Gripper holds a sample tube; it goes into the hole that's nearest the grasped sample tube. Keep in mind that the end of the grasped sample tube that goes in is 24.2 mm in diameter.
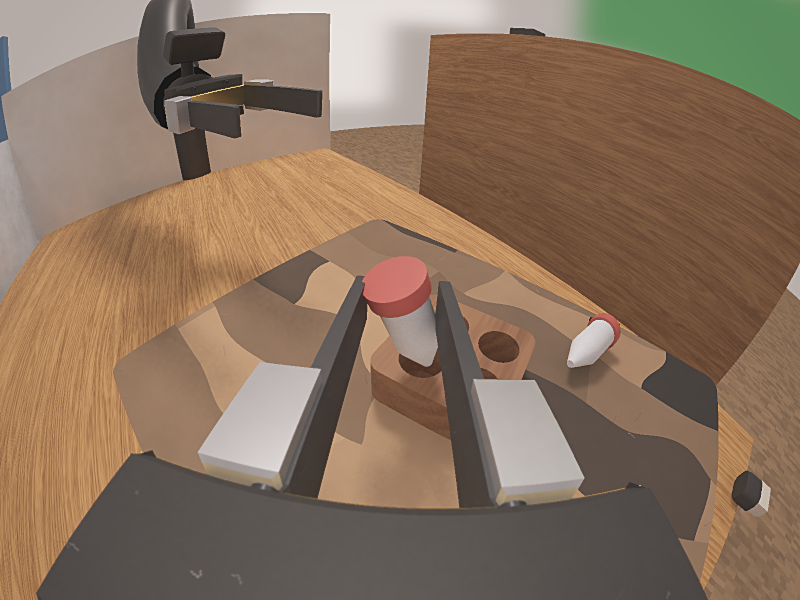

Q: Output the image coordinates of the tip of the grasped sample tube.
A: [427, 362]

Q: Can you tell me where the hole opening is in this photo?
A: [421, 359]

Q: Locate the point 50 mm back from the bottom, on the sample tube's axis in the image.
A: [401, 298]

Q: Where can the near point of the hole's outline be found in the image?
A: [418, 377]

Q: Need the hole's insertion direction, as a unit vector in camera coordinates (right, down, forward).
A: [-0.05, 0.77, 0.63]

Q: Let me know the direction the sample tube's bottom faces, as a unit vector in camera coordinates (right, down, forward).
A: [0.29, 0.70, 0.66]

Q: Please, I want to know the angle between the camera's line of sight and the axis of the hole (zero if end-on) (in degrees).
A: 40.9 deg

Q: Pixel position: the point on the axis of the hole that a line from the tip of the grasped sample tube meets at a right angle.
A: [422, 354]

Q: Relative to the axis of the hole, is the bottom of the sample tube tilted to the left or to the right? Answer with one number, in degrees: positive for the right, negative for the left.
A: 18.3

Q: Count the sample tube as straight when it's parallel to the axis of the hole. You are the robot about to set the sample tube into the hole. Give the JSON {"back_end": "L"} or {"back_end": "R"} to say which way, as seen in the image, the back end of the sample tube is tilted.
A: {"back_end": "L"}

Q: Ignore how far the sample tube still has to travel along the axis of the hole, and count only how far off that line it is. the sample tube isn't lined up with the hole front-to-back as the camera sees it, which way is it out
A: forward, toward the camera

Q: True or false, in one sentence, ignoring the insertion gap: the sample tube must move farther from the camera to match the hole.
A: True, it must move farther from the camera.

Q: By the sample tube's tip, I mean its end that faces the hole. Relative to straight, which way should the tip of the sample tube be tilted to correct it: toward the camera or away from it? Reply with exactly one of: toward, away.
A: toward

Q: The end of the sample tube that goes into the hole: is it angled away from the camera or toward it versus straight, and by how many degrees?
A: Away from the camera, 7.5°

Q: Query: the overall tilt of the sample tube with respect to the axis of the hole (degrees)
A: 19.7 deg
